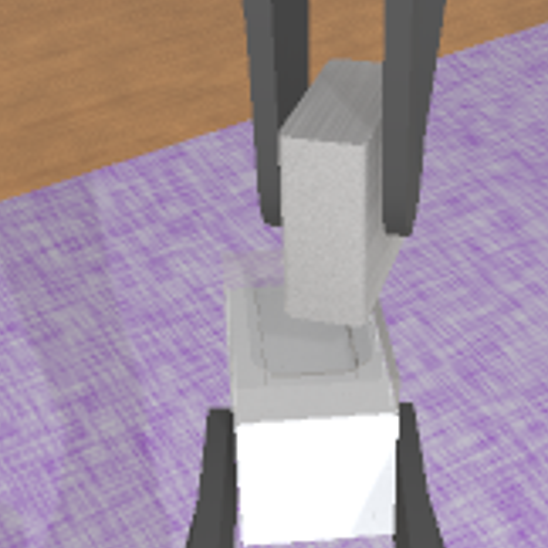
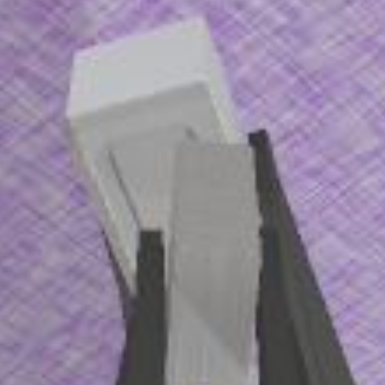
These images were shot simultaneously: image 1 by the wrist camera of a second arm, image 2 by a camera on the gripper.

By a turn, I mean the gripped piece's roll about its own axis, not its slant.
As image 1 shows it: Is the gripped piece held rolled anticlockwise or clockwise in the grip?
clockwise
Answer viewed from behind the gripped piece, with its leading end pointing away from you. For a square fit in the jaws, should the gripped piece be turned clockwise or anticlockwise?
anticlockwise
